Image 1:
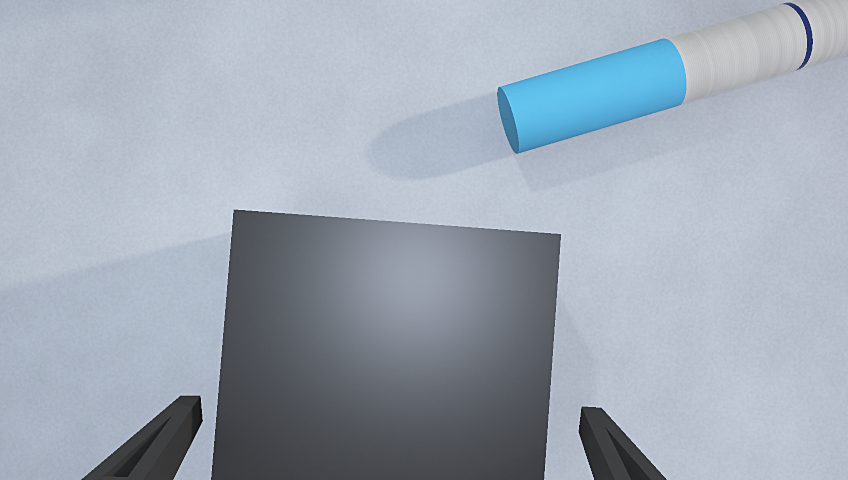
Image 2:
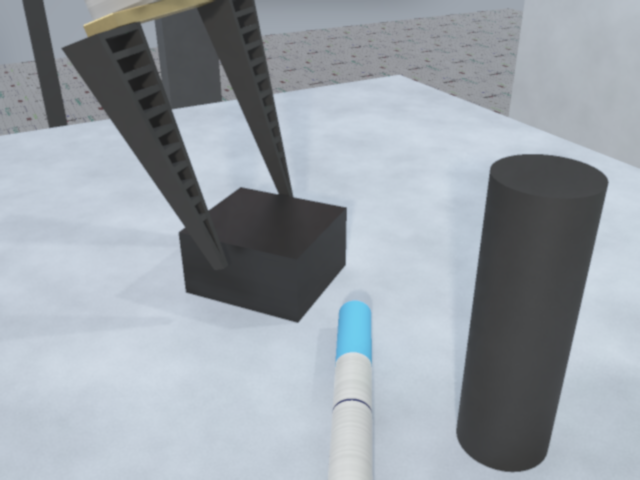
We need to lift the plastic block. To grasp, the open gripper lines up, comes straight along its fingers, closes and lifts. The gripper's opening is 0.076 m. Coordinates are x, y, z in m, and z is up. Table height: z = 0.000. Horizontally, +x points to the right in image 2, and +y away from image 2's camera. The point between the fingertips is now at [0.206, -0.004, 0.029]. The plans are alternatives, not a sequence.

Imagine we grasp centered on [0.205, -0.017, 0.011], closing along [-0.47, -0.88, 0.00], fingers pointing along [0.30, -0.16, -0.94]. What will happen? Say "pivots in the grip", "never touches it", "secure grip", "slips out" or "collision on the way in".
collision on the way in

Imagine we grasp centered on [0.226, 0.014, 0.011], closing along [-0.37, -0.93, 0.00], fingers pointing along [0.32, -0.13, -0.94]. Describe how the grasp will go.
A finger hits the plastic block on the way in.

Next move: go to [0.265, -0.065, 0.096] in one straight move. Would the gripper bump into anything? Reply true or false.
false

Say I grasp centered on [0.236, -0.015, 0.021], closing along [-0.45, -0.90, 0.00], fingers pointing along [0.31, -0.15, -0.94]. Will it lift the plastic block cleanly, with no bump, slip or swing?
Yes

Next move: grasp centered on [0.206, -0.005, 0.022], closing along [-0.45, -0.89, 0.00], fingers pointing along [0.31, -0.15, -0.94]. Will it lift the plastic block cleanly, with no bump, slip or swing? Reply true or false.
true

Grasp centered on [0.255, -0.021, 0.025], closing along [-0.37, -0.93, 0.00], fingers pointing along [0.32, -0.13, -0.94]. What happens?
The fingers miss it, and close on air.

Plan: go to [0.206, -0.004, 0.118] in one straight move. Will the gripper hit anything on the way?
No.

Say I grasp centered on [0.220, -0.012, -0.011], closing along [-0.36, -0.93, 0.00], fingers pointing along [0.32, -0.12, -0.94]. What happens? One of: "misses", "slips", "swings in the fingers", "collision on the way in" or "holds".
collision on the way in

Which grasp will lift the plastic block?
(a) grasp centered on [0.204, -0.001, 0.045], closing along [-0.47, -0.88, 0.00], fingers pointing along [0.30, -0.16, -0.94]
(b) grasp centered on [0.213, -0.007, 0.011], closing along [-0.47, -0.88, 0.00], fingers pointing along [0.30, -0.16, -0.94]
(b)
